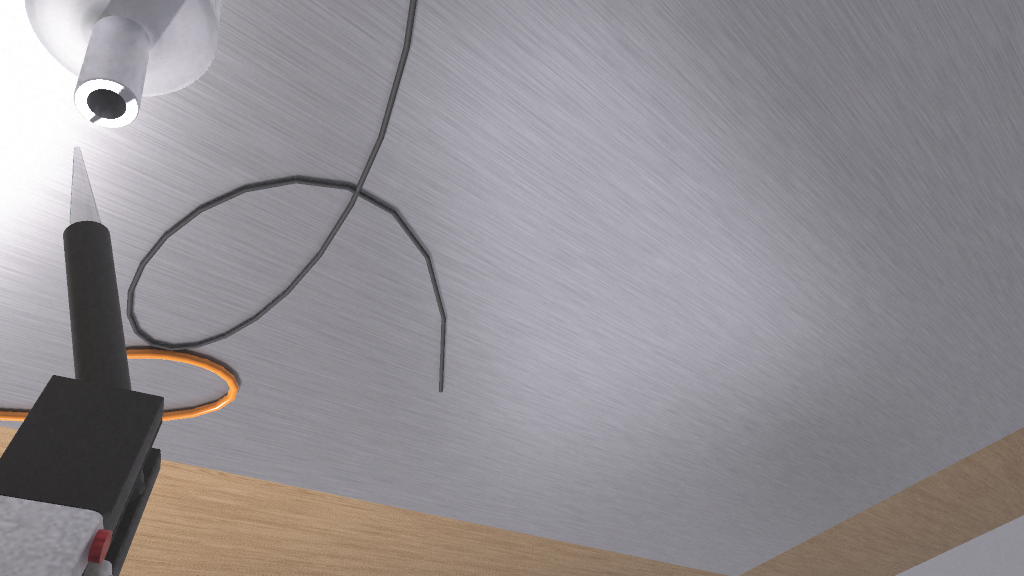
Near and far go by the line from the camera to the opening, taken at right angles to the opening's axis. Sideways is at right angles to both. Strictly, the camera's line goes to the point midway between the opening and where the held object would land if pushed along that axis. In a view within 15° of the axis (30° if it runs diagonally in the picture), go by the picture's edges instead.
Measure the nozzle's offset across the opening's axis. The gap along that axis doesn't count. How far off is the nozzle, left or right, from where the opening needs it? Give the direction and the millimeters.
4.1 mm left
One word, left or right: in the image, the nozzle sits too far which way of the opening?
left
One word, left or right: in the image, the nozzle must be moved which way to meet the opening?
right
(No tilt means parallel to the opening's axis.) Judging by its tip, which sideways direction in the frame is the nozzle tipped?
Left
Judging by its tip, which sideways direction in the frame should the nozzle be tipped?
Right
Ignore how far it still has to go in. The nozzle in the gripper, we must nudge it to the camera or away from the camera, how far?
To the camera, 11.9 mm.
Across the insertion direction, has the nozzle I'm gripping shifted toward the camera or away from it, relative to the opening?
It has shifted away from the camera.
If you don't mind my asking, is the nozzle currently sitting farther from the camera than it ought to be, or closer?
farther
